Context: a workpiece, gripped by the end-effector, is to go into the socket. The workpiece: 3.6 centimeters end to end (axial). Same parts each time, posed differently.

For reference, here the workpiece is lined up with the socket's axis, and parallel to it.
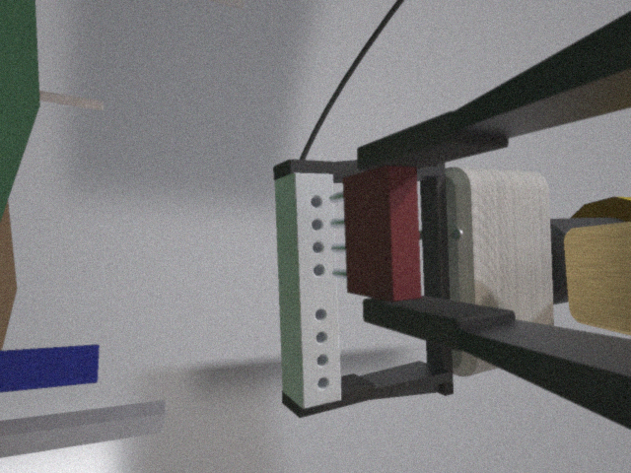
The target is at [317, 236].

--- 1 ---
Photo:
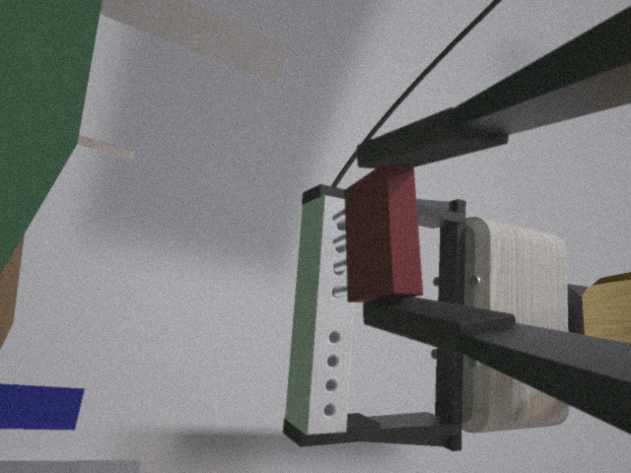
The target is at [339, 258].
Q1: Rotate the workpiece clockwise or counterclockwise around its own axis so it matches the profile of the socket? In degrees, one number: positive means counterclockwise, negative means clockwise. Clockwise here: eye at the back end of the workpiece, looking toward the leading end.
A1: -2
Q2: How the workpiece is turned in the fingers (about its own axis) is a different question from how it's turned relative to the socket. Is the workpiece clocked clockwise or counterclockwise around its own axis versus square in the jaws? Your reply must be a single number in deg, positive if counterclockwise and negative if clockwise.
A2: -7
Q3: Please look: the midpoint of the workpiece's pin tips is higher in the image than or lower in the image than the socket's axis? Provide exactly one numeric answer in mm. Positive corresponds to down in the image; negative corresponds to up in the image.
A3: -1
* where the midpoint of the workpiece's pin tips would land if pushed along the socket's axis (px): [319, 257]
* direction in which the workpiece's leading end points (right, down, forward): [-0.41, 0.23, 0.88]

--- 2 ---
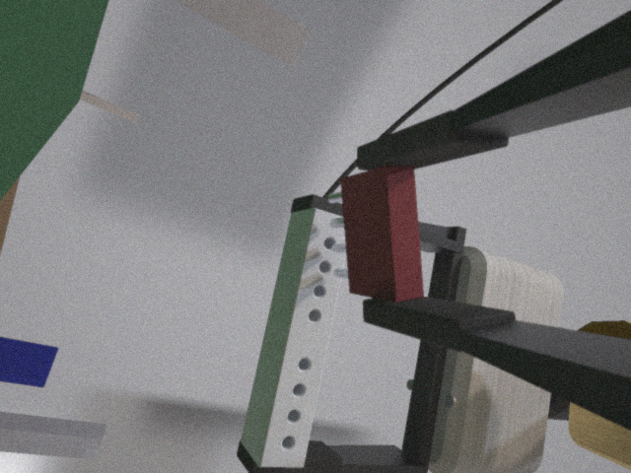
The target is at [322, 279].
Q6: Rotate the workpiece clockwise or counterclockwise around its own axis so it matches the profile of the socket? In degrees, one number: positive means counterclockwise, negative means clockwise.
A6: -19
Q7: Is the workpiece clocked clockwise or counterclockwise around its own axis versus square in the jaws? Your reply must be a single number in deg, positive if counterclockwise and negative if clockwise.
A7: 3
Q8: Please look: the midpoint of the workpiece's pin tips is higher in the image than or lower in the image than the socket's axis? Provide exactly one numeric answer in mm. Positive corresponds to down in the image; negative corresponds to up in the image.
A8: -14
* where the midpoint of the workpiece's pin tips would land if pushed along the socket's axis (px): [329, 236]
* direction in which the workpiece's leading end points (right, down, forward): [-0.44, 0.02, 0.90]

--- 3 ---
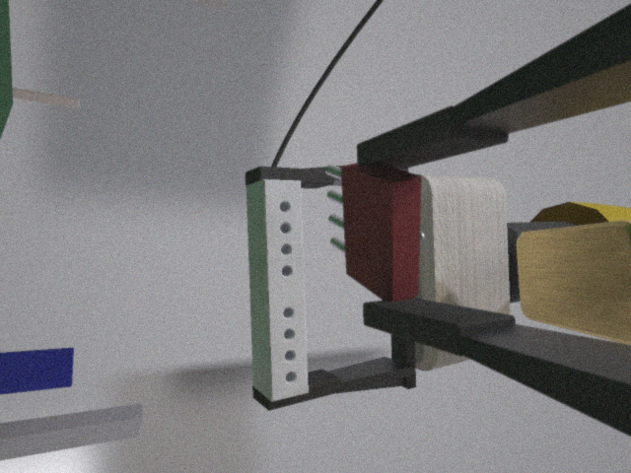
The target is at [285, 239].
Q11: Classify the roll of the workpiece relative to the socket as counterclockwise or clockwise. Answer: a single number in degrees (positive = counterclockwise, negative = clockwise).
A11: 13
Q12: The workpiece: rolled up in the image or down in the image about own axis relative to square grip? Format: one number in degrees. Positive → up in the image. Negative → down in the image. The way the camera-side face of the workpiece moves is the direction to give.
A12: -13
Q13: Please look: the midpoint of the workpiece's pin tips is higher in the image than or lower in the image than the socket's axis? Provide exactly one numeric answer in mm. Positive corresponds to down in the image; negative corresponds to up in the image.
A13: -10
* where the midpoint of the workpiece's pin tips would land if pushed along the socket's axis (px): [293, 212]
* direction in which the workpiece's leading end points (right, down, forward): [-0.48, -0.32, 0.82]

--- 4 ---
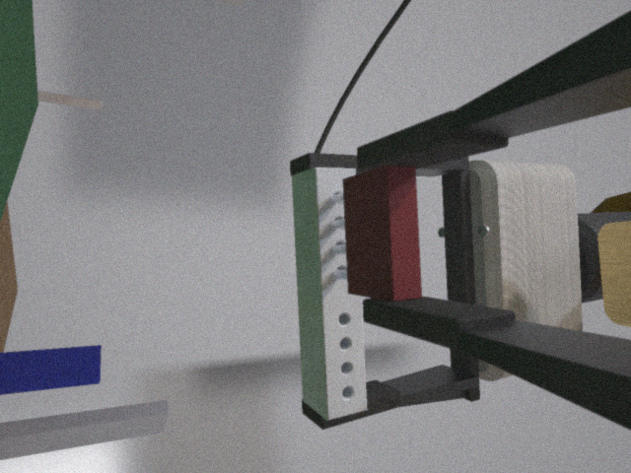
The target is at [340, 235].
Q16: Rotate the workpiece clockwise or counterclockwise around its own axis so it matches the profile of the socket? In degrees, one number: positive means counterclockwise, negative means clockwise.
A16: 1
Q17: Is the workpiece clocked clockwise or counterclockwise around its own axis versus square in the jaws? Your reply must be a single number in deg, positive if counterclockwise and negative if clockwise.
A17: 0
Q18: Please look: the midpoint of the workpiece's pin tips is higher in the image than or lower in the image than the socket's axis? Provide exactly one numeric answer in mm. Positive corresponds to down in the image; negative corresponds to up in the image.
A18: 1
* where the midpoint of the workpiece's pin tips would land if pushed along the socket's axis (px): [335, 237]
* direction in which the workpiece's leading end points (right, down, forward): [-0.42, 0.03, 0.91]

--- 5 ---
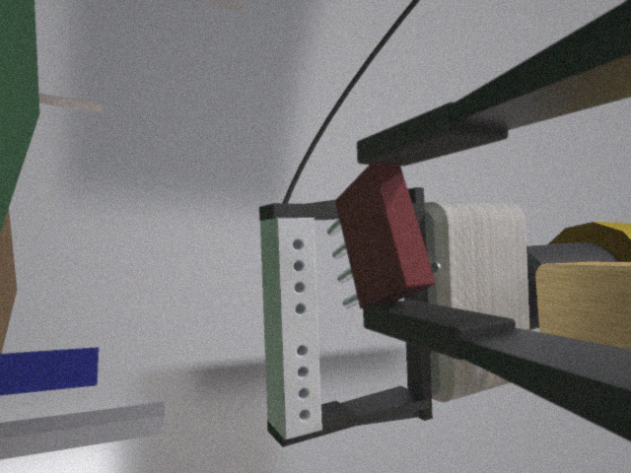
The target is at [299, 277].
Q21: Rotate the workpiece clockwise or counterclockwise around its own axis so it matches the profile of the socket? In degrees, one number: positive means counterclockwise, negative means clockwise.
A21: 0
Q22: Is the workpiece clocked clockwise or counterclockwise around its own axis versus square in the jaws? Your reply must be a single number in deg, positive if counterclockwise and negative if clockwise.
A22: 0
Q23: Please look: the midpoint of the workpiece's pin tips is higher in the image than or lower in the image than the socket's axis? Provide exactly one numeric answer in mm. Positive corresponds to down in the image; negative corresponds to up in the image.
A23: -5
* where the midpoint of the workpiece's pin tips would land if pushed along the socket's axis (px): [304, 263]
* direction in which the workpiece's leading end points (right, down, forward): [-0.39, 0.38, 0.84]

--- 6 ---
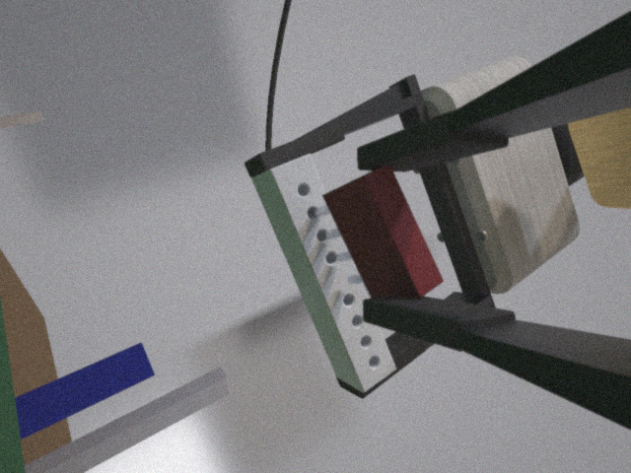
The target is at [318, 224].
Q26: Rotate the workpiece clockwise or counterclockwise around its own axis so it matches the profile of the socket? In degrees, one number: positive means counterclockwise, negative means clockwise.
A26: -1
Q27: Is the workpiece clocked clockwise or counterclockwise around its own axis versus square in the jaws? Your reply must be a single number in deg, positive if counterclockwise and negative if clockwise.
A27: 23
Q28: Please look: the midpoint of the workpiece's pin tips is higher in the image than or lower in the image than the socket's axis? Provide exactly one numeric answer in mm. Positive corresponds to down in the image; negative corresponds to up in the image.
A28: 7
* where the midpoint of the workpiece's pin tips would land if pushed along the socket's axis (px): [331, 245]
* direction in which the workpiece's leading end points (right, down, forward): [-0.43, 0.13, 0.89]

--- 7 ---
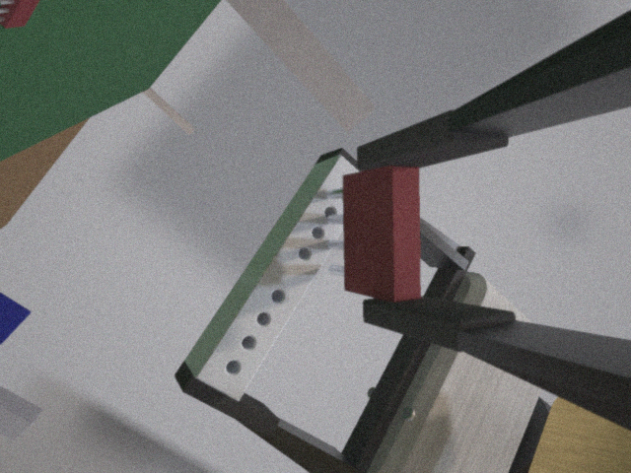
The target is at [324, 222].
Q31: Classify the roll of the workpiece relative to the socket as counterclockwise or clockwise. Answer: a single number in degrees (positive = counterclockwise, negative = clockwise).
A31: 37
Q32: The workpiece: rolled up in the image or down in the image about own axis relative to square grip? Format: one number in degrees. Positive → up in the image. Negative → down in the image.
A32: 0
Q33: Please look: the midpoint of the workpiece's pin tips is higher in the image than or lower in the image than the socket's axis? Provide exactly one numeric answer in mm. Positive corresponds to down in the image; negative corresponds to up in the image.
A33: 3
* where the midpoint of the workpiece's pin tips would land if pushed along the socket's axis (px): [330, 232]
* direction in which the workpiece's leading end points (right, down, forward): [-0.48, -0.02, 0.88]
